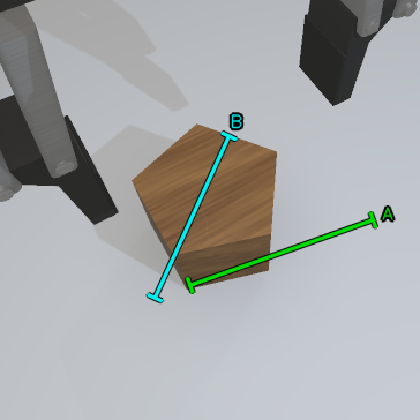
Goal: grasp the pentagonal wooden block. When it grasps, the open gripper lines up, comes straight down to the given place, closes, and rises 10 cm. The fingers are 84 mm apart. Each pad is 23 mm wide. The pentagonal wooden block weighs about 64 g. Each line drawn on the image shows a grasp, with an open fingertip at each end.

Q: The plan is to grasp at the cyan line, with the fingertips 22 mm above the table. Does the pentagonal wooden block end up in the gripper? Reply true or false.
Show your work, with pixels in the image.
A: Open fingertips: (154, 297) and (229, 136)
Way in: clear.
The fingers overlap it by 20 mm from their tips.
Width at the pads: 59 mm
Once gripped, the pads press on it head-on.
Weight: about 64 g
Center of mass: (214, 209), 8 mm horizontally from the middle of where it's gripped
The pads can hold that.
Answer: true
